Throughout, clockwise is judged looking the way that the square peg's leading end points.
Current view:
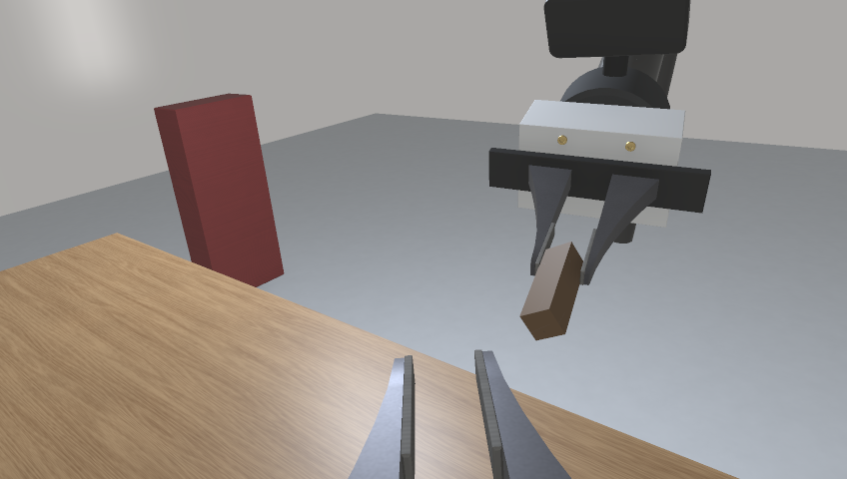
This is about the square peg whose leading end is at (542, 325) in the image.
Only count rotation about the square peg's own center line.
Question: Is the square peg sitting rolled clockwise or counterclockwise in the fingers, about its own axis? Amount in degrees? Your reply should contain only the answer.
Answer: 31 degrees clockwise
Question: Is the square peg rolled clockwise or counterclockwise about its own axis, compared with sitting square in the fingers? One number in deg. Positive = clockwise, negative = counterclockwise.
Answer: 31
